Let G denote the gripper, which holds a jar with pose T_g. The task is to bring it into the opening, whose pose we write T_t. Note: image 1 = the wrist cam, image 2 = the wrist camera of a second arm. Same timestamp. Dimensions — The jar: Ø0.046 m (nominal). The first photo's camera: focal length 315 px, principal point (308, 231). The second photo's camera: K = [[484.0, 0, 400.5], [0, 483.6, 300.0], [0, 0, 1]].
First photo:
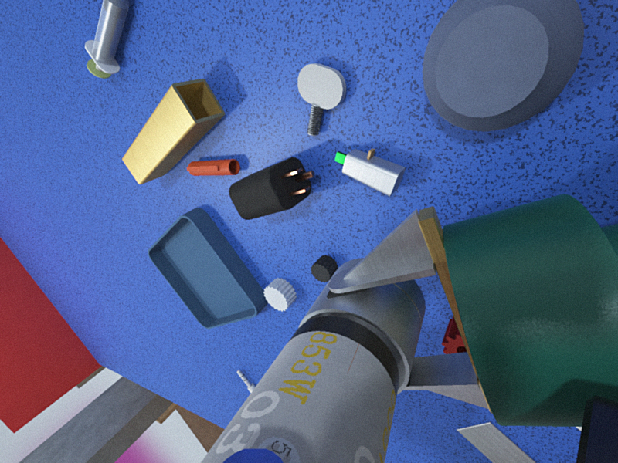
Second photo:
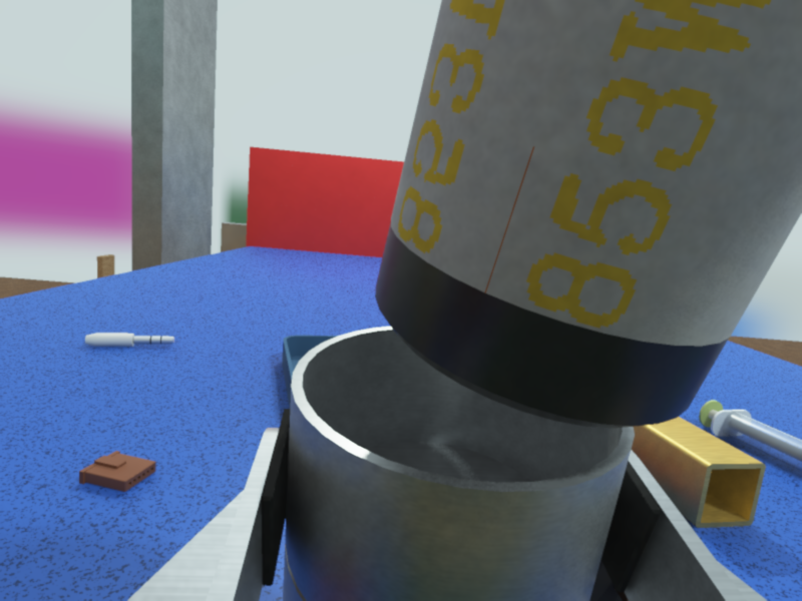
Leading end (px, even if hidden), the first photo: (342, 362)
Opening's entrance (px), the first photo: (349, 356)
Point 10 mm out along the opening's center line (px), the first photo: (341, 373)
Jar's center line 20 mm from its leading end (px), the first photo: (326, 399)
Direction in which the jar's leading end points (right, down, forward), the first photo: [0.38, -0.31, 0.87]
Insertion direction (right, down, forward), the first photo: [0.44, -0.45, 0.78]
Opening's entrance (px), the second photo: (457, 382)
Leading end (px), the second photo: (522, 334)
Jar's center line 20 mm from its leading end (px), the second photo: (571, 205)
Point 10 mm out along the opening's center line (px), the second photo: (466, 325)
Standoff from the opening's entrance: 11 mm
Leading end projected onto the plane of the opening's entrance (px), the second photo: (510, 398)
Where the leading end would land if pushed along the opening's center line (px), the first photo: (351, 343)
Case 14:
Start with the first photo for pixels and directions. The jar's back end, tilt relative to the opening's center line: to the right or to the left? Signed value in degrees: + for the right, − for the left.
1
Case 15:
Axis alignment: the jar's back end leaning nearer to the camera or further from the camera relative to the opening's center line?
Nearer
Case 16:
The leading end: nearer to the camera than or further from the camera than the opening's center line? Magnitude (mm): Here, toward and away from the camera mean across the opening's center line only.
Nearer, 9 mm
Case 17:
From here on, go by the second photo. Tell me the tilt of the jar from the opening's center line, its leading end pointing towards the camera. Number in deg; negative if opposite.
-5
